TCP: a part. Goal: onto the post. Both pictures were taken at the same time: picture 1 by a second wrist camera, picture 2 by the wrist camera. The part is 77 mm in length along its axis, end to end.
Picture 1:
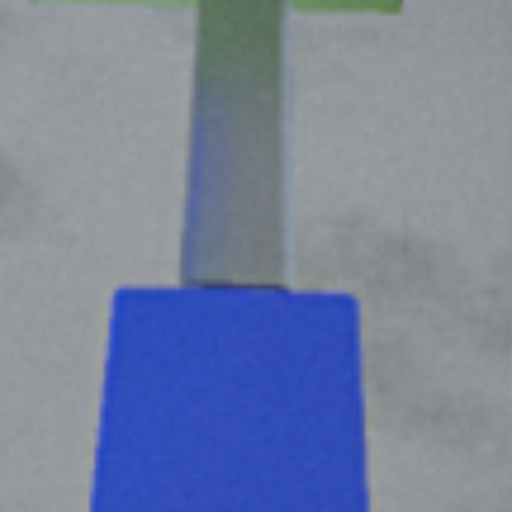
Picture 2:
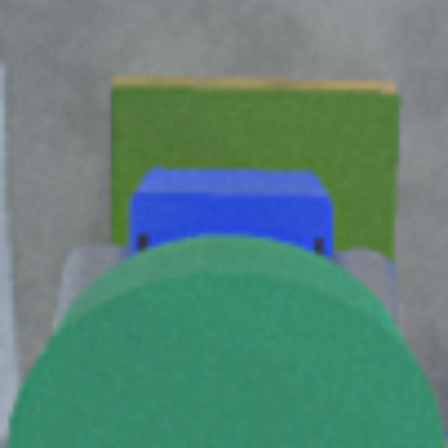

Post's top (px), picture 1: x=235, y=312
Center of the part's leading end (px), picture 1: x=234, y=358
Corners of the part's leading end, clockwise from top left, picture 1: x=112, y=282, x=360, y=290, x=350, y=432, x=114, y=424
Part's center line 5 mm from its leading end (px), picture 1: x=232, y=426
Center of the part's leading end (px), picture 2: x=231, y=243
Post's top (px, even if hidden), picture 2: x=231, y=238
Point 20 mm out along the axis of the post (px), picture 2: x=230, y=268
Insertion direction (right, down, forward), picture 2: [-0.02, -0.19, 0.98]
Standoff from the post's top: 4 mm
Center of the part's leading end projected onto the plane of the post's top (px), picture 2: x=231, y=238
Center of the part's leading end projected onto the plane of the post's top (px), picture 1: x=235, y=312
